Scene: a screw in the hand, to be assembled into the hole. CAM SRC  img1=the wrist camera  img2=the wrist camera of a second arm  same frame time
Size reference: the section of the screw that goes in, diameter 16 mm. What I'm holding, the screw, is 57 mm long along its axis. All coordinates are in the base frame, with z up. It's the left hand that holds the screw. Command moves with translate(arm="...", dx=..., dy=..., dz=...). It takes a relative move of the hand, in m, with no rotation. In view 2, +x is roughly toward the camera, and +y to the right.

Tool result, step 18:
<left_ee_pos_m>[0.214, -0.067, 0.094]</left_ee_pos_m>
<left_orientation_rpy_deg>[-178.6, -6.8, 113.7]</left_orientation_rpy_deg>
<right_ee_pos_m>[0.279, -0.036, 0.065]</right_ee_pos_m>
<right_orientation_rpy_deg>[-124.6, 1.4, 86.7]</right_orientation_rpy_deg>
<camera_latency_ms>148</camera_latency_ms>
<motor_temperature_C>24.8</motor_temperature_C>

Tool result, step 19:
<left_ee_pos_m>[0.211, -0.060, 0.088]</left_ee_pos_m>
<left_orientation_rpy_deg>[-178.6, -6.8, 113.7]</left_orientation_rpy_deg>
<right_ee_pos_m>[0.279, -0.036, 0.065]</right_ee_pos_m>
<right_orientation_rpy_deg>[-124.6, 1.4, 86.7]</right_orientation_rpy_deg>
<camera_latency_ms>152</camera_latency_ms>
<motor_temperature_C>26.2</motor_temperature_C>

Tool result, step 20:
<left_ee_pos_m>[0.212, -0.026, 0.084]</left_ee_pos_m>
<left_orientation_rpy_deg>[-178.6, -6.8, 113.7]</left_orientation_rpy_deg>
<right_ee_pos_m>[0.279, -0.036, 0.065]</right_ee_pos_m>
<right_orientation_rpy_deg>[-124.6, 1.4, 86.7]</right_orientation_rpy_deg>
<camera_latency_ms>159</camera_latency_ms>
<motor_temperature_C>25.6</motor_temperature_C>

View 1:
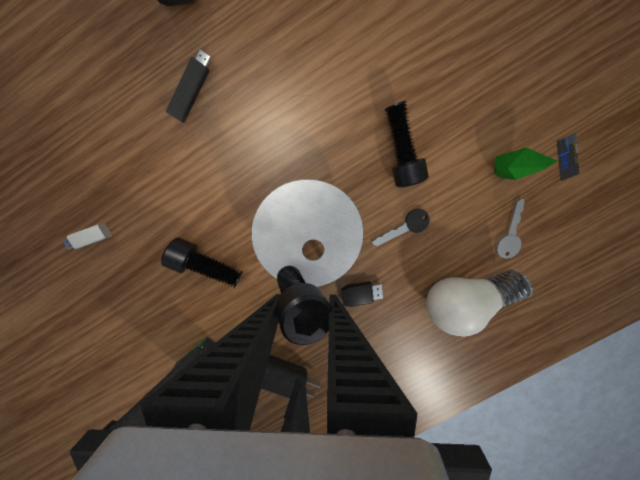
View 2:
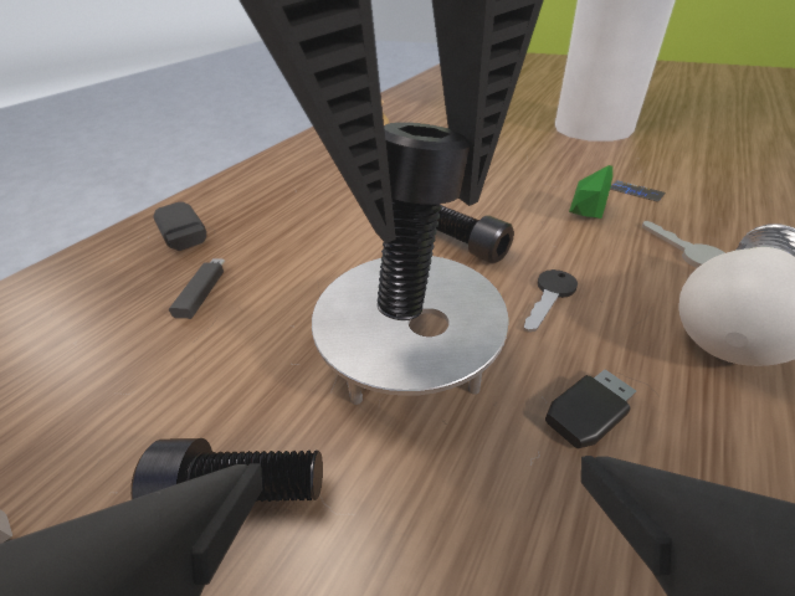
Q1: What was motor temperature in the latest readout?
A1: 25.6 C

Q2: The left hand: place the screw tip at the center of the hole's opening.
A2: translate(arm="left", dx=-0.016, dy=0.012, dz=-0.024)

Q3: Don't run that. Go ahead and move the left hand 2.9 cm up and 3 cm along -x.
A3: translate(arm="left", dx=-0.030, dy=0.000, dz=0.029)
